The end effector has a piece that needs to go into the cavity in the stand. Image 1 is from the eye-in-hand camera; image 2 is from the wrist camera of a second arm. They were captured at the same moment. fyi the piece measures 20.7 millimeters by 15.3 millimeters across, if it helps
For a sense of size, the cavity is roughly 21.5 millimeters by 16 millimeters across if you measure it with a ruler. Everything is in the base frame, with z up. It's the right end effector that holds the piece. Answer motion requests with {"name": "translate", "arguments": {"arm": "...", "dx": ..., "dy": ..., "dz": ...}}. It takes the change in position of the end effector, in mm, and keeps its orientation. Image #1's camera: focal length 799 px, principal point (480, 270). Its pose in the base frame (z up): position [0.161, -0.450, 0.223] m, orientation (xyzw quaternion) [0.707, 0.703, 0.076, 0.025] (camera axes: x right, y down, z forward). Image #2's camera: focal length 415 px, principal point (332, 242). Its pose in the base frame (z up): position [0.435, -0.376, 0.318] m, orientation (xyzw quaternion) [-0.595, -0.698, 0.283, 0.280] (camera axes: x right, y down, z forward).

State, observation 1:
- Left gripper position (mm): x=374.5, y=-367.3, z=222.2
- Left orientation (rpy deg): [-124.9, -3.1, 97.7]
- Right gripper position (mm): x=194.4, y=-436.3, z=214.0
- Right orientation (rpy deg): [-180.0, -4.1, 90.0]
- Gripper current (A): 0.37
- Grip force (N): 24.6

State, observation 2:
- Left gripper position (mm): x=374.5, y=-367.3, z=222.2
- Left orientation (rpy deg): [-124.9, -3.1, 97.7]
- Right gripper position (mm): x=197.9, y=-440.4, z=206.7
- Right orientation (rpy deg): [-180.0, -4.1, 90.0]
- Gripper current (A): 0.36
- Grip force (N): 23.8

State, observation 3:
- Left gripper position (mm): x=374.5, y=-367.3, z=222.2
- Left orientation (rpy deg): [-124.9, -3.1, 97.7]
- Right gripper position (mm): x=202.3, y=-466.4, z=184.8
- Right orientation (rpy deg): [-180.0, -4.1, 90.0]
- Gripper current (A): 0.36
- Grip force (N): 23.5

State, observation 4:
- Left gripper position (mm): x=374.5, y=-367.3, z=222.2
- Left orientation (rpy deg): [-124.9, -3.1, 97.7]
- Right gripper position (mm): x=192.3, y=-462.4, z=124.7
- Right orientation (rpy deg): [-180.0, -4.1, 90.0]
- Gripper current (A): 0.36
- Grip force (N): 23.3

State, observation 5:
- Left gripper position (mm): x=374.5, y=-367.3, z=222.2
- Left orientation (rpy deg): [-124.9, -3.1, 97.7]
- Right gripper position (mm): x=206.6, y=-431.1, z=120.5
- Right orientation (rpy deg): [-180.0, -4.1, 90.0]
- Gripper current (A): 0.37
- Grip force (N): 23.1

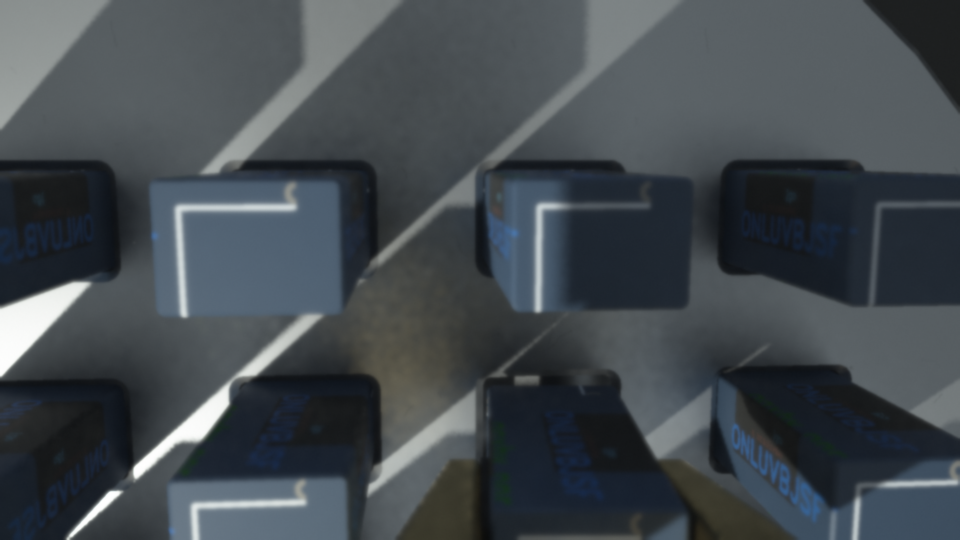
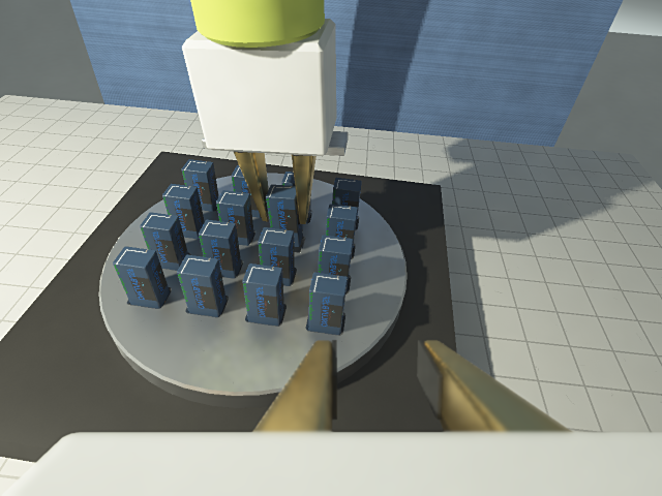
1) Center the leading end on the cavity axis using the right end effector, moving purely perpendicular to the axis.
{"name": "translate", "arguments": {"arm": "right", "dx": 0.1, "dy": 0.0, "dz": 0.0}}

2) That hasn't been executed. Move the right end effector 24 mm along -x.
{"name": "translate", "arguments": {"arm": "right", "dx": -24.0, "dy": 0.0, "dz": 0.0}}
